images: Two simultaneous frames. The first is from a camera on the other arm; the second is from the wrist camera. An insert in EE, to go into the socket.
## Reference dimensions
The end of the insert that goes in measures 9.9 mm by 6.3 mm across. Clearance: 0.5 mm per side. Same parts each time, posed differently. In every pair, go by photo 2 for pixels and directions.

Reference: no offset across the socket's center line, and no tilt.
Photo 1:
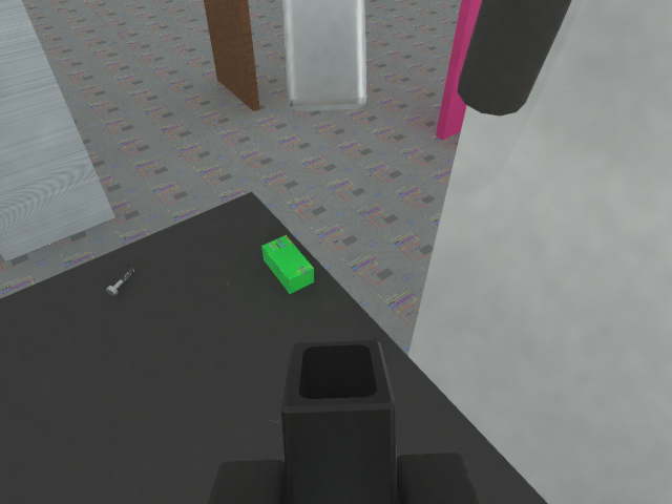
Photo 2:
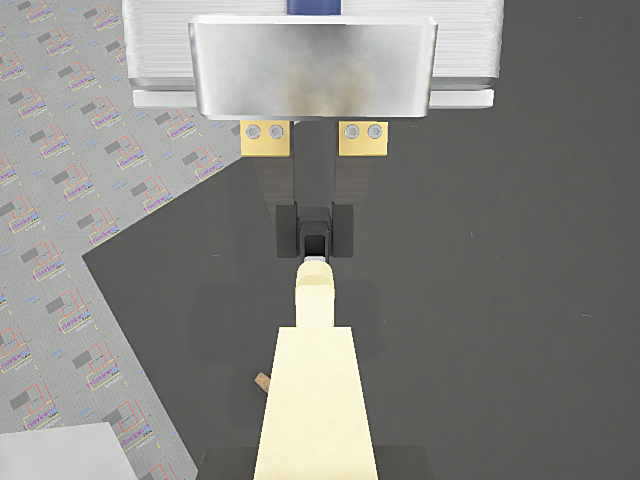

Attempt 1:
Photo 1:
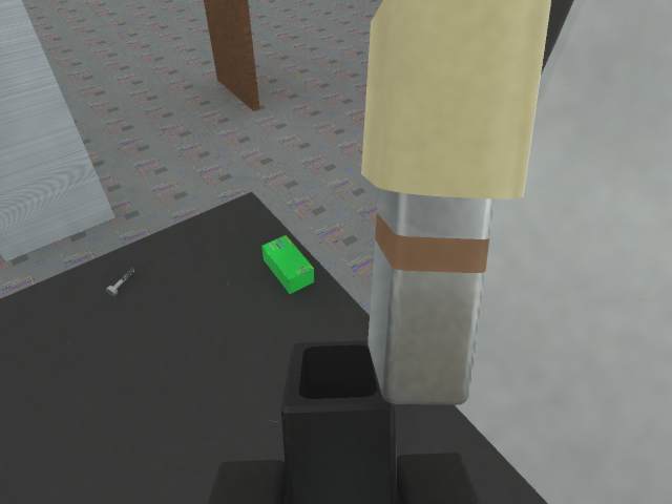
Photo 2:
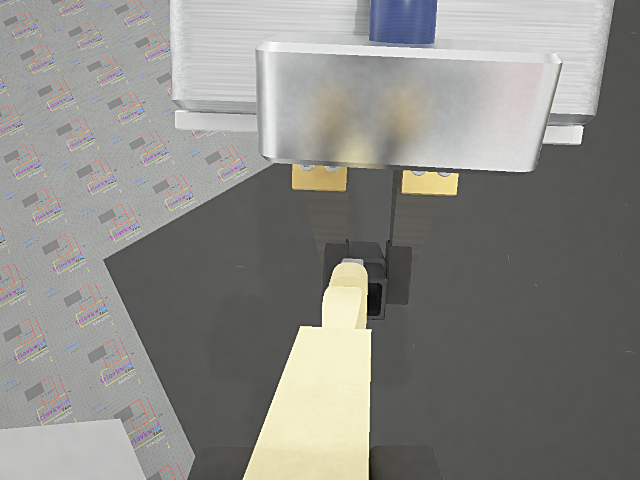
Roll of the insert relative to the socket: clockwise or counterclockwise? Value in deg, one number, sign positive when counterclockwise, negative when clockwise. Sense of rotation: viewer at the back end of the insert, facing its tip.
+2.3

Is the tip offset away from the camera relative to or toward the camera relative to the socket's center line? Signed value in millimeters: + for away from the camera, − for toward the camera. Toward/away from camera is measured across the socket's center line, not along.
-10

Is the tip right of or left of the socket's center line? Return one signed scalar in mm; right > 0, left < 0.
-4

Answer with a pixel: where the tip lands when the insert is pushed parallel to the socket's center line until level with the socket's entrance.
[351, 269]

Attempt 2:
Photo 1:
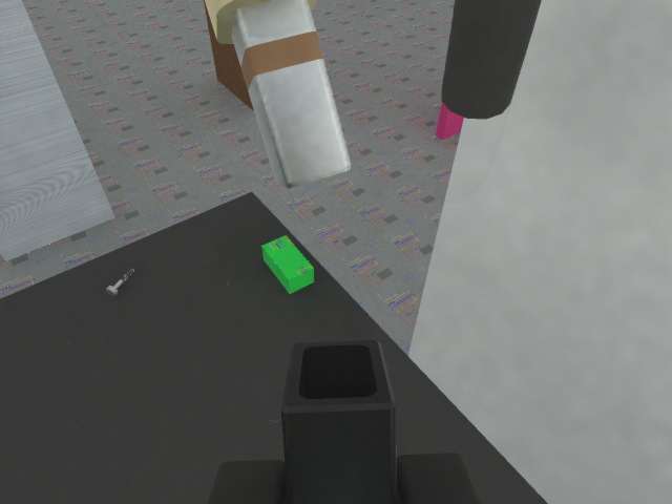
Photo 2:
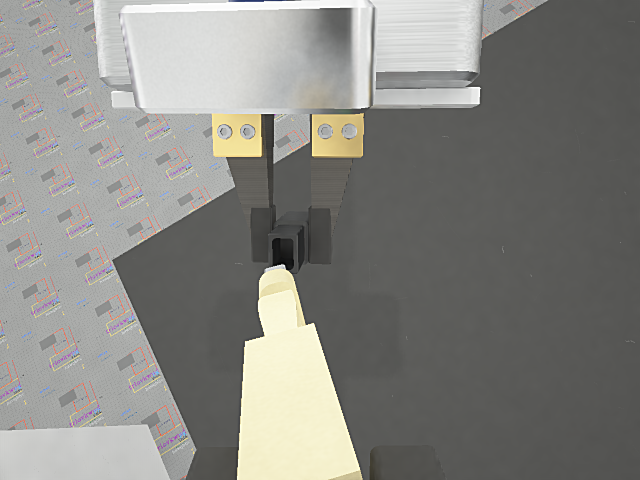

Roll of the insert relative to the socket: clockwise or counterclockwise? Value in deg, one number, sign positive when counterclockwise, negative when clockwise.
+12.9

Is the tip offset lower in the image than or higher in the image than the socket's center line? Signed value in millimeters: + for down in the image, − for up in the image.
+4

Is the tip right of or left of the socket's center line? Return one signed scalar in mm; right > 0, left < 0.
+2

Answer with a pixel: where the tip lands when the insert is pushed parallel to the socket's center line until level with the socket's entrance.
[288, 264]
